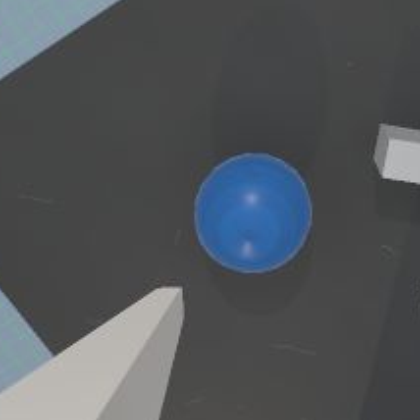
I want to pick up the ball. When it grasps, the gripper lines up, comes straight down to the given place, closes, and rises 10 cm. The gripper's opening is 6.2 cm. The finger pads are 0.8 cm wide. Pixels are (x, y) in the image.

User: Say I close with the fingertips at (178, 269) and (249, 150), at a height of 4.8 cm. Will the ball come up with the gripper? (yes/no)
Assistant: no
